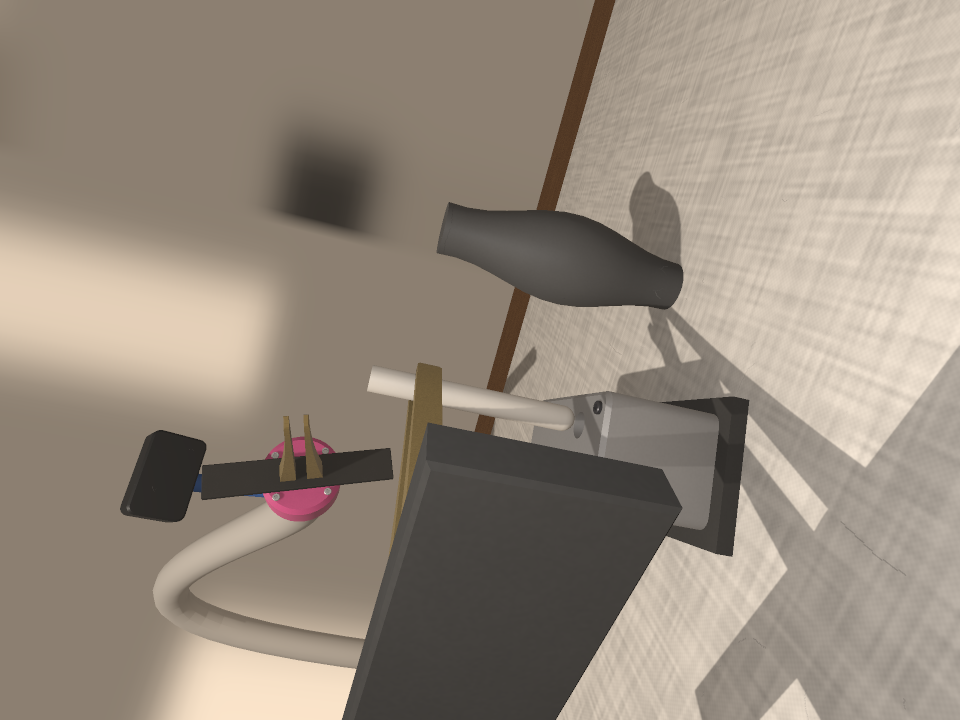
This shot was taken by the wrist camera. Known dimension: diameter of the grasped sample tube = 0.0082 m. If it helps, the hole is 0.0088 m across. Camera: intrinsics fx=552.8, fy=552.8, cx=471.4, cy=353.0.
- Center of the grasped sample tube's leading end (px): [573, 420]
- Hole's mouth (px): [579, 425]
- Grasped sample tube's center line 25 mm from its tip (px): [499, 405]
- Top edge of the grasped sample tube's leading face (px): [574, 414]
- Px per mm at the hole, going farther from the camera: 1.2
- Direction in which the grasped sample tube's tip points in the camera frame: [0.96, 0.21, 0.16]
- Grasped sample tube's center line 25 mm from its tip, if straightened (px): [499, 405]
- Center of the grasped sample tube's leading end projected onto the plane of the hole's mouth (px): [581, 422]

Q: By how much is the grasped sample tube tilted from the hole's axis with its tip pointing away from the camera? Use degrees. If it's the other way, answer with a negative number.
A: 0

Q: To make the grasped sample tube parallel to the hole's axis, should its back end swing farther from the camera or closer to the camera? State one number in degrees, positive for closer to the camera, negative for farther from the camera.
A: 0

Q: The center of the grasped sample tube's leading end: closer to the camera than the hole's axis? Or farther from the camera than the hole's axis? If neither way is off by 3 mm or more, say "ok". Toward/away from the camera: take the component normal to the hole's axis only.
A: ok
